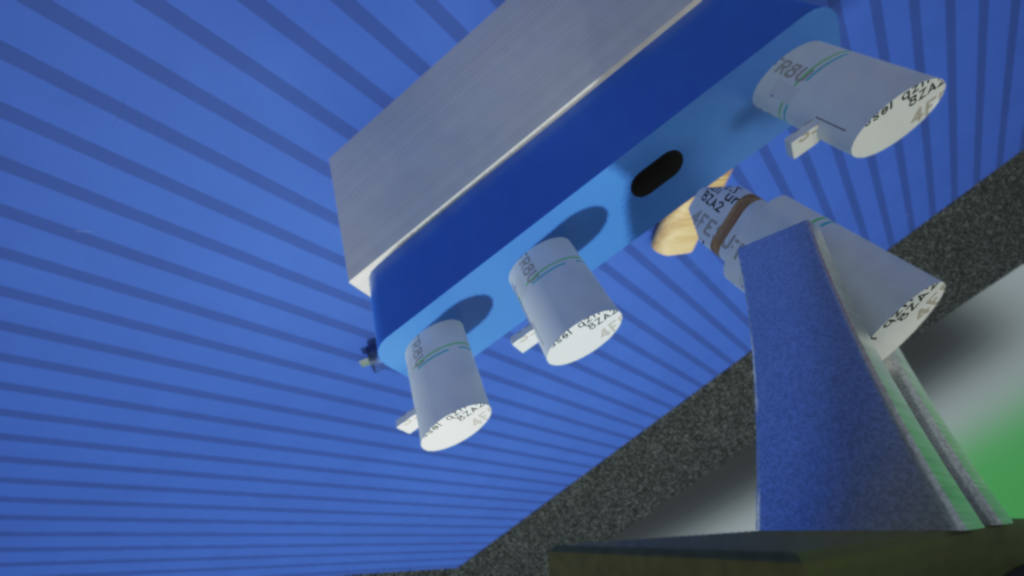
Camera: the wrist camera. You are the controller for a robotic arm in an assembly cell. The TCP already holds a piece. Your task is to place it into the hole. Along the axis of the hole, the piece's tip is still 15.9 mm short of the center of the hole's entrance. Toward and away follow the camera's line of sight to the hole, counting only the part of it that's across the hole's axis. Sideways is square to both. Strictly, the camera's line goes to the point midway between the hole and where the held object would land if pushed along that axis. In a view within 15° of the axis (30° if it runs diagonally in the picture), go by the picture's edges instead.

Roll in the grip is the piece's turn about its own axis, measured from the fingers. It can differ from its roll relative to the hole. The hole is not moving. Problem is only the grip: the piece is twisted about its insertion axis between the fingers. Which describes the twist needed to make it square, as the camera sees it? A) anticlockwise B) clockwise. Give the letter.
B
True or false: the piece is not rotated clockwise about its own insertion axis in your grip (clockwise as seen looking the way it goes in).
True
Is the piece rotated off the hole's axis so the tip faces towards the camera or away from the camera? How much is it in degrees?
Towards, 1 degree
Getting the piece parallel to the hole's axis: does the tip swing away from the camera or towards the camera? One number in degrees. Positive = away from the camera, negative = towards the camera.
1
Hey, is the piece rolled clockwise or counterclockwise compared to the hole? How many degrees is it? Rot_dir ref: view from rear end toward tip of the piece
Counterclockwise, 33 degrees
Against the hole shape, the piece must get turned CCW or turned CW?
CW
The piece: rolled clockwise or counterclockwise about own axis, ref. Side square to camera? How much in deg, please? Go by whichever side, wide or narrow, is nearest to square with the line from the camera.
Counterclockwise, 12 degrees
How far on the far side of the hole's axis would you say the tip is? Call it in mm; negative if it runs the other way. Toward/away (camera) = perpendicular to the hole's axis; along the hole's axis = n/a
0.6
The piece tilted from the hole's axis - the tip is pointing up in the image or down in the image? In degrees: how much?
Down, 4 degrees
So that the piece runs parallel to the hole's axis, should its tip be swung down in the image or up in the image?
Up
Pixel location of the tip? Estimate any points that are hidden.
(698, 200)
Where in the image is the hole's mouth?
(656, 174)
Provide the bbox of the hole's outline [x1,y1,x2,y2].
[630, 150, 682, 197]
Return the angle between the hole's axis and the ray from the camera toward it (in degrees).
43 degrees
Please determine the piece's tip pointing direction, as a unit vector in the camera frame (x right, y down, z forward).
[-0.36, -0.58, 0.74]
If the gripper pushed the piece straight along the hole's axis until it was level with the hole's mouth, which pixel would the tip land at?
(662, 170)
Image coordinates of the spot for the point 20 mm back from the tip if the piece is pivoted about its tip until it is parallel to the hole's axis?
(754, 246)
